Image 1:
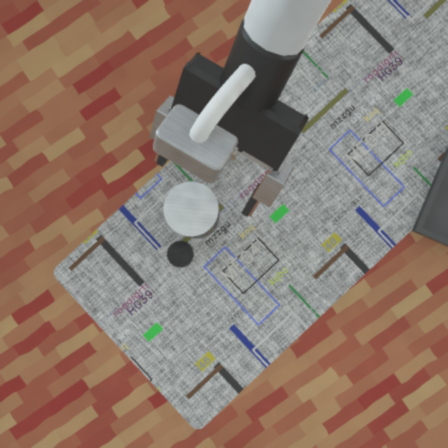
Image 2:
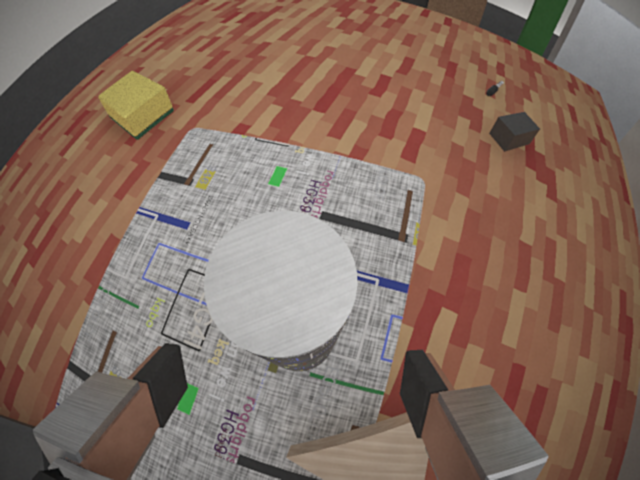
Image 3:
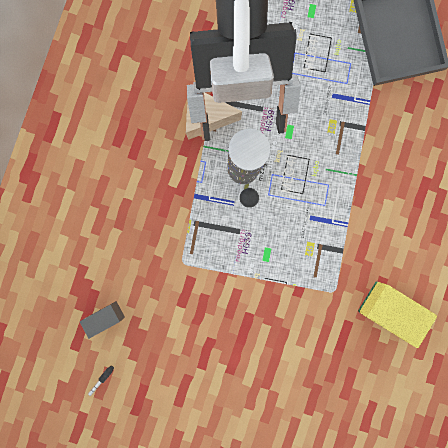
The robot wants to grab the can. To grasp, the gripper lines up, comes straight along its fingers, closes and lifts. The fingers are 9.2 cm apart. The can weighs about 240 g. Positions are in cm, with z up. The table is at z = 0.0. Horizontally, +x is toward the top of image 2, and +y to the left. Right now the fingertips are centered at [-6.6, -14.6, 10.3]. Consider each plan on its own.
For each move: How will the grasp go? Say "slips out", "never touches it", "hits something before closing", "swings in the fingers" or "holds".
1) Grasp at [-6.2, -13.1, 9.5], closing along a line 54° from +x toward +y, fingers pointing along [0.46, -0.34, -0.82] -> slips out
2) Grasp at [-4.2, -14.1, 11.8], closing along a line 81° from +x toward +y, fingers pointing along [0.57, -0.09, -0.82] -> holds
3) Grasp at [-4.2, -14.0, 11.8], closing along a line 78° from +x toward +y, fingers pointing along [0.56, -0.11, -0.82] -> holds
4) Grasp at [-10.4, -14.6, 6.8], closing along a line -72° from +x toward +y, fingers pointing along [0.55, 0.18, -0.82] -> never touches it
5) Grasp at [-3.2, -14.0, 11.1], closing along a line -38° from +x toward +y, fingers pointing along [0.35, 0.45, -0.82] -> holds
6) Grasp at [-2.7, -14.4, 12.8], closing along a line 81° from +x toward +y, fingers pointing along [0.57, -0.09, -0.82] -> holds
